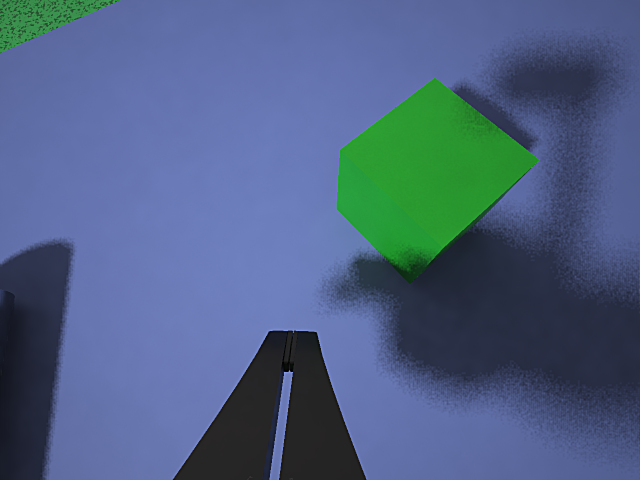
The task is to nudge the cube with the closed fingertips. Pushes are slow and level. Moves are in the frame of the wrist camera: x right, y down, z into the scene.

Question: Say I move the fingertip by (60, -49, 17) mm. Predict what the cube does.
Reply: It slides, and turns counterclockwise by about 25° (seen from above).

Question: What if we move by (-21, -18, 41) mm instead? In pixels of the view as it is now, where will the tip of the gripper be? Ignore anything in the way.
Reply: (253, 271)

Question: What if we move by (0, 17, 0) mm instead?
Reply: (293, 384)

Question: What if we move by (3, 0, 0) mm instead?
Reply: (301, 334)

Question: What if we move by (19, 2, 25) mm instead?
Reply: (344, 324)

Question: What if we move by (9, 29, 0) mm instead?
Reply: (318, 420)

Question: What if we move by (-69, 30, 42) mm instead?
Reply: (148, 376)

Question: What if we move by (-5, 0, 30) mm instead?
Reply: (286, 316)
